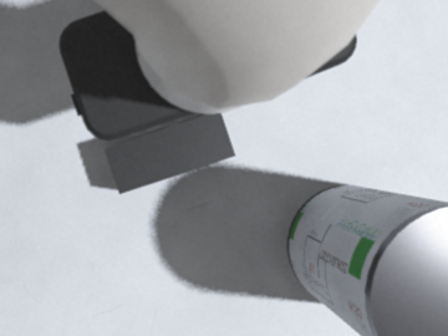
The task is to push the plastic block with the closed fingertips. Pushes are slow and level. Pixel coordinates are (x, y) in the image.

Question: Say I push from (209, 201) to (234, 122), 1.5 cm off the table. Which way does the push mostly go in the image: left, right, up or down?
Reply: up

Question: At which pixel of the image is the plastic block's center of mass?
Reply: (168, 152)

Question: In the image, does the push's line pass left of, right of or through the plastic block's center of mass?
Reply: Right of it

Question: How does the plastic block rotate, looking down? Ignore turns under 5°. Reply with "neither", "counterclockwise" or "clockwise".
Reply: counterclockwise
